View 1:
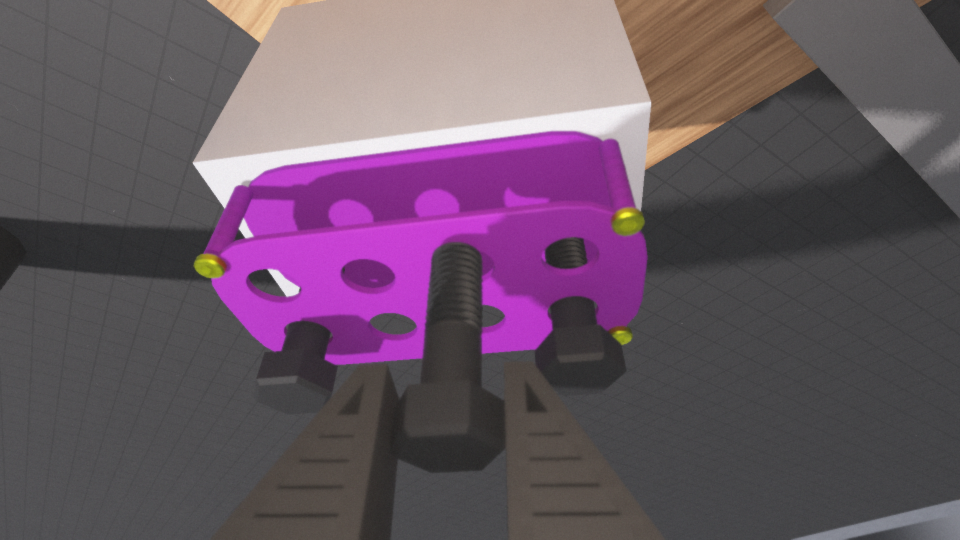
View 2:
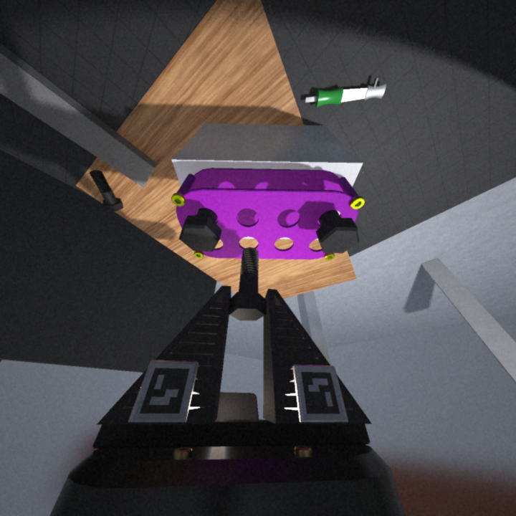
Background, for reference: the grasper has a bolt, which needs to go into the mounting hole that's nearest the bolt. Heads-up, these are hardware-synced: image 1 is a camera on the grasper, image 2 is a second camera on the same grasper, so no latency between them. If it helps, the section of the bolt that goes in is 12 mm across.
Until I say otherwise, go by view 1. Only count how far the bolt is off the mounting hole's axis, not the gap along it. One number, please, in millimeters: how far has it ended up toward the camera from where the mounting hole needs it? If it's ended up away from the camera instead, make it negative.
+5.8 mm

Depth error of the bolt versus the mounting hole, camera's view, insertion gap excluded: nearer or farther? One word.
nearer

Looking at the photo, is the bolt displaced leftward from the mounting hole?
Yes

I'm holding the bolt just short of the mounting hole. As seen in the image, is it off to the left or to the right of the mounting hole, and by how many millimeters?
To the left, 2.4 mm
